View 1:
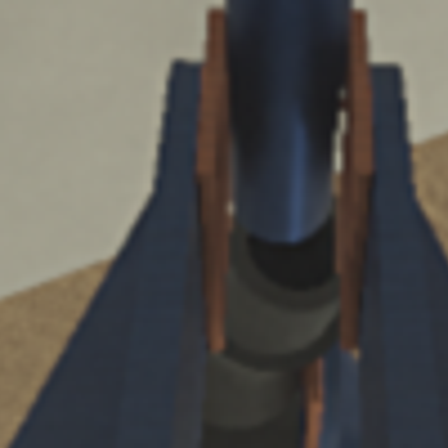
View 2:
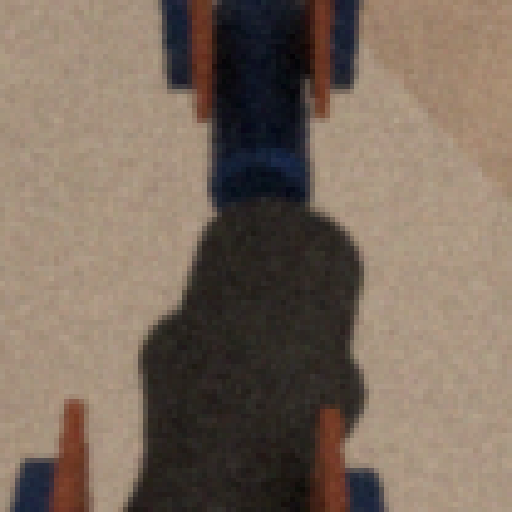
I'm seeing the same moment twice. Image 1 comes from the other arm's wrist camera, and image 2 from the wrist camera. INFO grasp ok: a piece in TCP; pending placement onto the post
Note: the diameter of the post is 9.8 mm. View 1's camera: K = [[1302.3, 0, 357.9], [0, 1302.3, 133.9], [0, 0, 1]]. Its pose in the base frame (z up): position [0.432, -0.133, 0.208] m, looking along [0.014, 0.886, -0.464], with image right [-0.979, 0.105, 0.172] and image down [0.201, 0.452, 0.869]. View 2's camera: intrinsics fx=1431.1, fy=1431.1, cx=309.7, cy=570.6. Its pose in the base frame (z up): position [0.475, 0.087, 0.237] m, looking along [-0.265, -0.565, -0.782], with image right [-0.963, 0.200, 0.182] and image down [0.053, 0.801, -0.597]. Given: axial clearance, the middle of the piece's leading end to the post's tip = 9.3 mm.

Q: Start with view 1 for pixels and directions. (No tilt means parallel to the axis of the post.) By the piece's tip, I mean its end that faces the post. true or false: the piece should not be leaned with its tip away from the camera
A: false
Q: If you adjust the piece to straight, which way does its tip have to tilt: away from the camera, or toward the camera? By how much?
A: Away from the camera, 3 degrees
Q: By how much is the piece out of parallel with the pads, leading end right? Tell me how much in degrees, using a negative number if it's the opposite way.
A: 10
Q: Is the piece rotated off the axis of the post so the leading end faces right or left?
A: right
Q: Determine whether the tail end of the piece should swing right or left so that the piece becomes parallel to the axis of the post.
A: right
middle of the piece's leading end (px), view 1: [296, 243]
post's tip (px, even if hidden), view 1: [281, 202]
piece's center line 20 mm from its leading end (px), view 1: [261, 306]
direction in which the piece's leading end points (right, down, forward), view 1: [0.25, -0.44, -0.86]
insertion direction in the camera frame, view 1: [0.07, -0.51, -0.86]
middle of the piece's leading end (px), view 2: [280, 264]
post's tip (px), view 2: [260, 199]
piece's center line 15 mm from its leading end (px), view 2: [250, 387]
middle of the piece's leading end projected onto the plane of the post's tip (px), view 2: [279, 199]
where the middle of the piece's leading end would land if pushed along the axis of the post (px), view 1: [299, 202]
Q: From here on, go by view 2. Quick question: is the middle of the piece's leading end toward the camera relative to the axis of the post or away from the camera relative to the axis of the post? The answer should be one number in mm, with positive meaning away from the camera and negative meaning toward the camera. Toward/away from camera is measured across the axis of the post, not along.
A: 0.1
